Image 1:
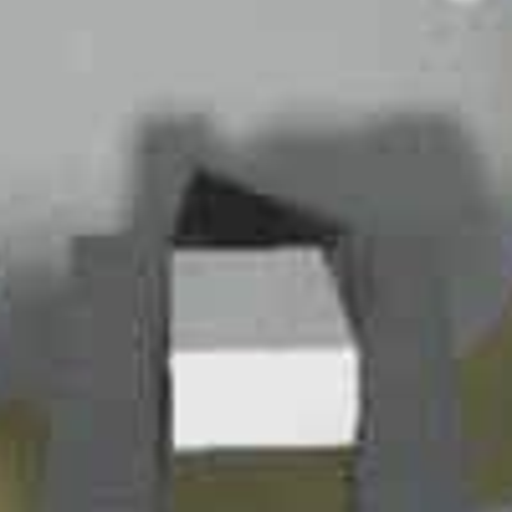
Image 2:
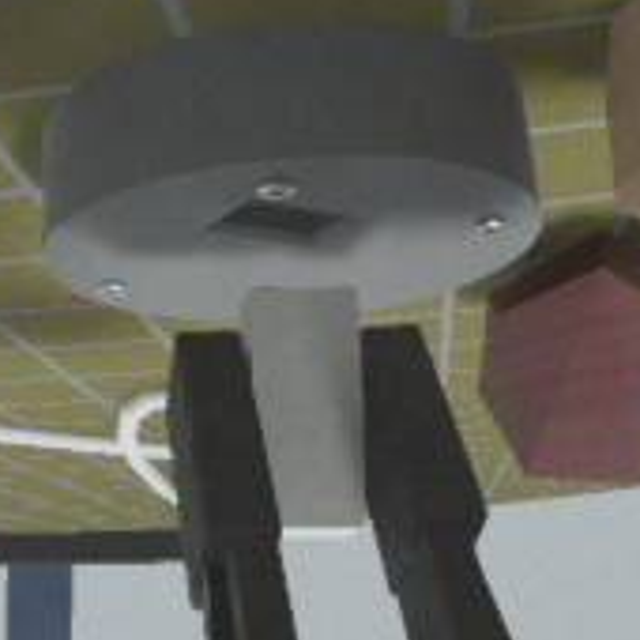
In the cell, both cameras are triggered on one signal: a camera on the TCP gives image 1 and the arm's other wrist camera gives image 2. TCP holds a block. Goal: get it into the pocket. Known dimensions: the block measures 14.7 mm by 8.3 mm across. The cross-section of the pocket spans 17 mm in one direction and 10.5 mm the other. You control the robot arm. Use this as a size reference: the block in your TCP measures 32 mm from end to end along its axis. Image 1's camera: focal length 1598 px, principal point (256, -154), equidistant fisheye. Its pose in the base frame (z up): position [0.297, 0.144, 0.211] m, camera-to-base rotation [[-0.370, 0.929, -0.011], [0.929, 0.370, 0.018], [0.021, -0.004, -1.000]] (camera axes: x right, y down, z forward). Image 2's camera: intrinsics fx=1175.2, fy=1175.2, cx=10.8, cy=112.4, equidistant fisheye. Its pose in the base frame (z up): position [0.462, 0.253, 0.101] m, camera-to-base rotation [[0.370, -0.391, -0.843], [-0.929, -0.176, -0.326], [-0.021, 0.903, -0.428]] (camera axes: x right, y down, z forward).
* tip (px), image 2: (297, 296)
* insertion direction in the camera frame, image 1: [-0.02, 0.00, 1.00]
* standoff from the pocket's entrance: 11.0 mm
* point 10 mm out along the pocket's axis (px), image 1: (254, 269)
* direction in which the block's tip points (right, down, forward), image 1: [-0.05, -0.01, 1.00]
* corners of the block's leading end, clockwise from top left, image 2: (250, 286), (357, 288), (341, 306), (238, 304)

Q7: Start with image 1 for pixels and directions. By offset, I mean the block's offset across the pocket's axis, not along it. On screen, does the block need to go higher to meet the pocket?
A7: Yes

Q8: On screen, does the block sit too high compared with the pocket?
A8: No
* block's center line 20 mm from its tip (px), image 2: (301, 442)
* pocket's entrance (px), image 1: (252, 245)
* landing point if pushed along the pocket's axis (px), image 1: (245, 261)
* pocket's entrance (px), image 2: (284, 224)

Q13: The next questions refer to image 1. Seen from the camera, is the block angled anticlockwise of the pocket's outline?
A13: Yes

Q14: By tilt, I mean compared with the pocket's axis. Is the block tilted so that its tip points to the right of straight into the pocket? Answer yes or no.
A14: no

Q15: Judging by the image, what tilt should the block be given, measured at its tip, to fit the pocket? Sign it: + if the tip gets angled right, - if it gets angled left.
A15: 2°
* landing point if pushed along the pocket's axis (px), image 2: (292, 220)
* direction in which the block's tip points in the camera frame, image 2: [0.05, -0.90, 0.44]

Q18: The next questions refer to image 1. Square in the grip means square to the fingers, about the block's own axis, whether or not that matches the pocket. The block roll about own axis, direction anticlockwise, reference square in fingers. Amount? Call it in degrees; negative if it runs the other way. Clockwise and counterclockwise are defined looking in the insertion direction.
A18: 0
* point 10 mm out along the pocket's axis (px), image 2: (288, 293)
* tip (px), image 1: (246, 289)
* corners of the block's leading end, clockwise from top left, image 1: (172, 250), (320, 248), (320, 327), (173, 329)
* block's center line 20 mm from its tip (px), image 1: (257, 352)
